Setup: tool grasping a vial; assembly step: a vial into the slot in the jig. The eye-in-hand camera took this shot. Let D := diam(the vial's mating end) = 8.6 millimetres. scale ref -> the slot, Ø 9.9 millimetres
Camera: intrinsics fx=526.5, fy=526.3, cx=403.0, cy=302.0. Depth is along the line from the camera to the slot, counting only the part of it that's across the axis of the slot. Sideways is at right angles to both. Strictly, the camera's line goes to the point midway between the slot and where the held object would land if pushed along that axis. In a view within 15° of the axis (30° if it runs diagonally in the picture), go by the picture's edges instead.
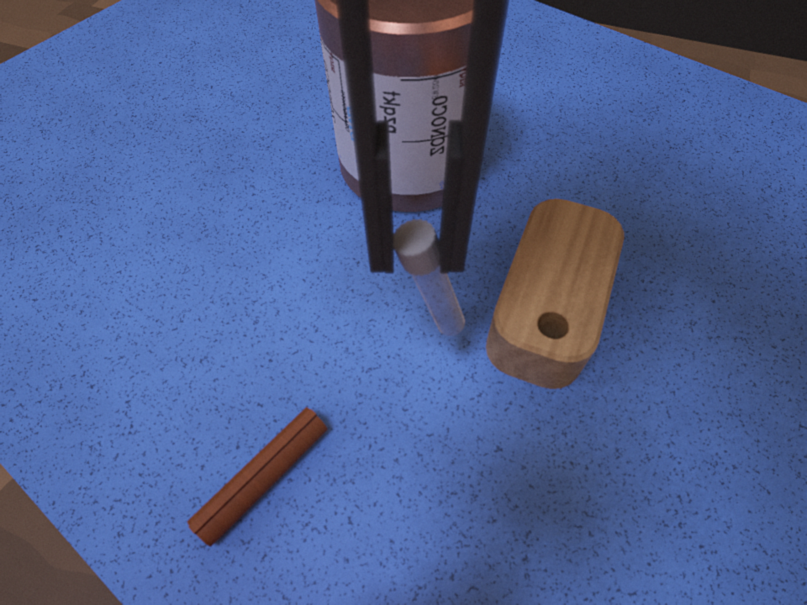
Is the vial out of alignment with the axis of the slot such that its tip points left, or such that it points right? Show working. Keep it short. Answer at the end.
Tip at [451, 324]
30 mm back along its center line: [428, 271]
If it were straight, that would be at [459, 267]
The difference has a component of 28.2 px left
At about 3.83 px/mm, that's 28.2 / 3.83 = 7.4 mm
Its upper end leans asin(7.4 / 30) = 14° that way, so its tip points right
Answer: Right
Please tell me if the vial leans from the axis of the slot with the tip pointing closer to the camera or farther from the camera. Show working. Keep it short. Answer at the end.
Tip at [451, 324]
30 mm back along its center line: [428, 271]
If it were straight, that would be at [459, 267]
The difference has a component of 10.1 px closer to the camera
At about 3.2 px/mm, that's 10.1 / 3.2 = 3.2 mm
Its upper end leans asin(3.2 / 30) = 6° that way, so its tip points farther from the camera
Answer: Farther
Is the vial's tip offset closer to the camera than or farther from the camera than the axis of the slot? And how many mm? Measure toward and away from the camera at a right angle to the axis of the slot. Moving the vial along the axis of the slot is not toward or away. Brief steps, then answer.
Tip at [451, 324], slot at [553, 324]
Gap along the axis ≈ 5.8 mm
Pushed straight in, it lands at [450, 333]
Its miss has a component of 38.6 px closer to the camera
Scale that way ≈ 2.72 px/mm
Offset = 38.6 / 2.72 = 14.2 mm
Answer: Closer, 14.2 mm
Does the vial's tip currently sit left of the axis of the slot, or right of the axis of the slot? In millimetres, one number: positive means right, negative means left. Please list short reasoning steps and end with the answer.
Tip at [451, 324], slot at [553, 324]
Gap along the axis ≈ 5.8 mm
Pushed straight in, it lands at [450, 333]
Its miss has a component of 95.6 px left
Scale that way ≈ 3.21 px/mm
Offset = 95.6 / 3.21 = 29.8 mm
Answer: -29.8
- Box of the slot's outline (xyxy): [537, 311, 569, 338]
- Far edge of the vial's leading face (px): [455, 313]
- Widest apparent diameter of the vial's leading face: 25 px
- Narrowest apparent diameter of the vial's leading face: 22 px
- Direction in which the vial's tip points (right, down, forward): [0.28, 0.49, 0.82]
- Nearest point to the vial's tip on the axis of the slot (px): [557, 315]
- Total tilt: 16°
